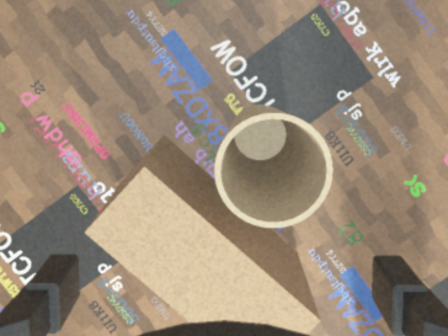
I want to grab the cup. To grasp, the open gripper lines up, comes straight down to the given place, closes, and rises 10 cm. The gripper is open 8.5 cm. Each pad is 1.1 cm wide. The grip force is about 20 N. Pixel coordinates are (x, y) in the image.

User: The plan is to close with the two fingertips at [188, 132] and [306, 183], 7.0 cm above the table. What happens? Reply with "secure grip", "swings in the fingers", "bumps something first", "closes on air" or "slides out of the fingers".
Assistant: bumps something first
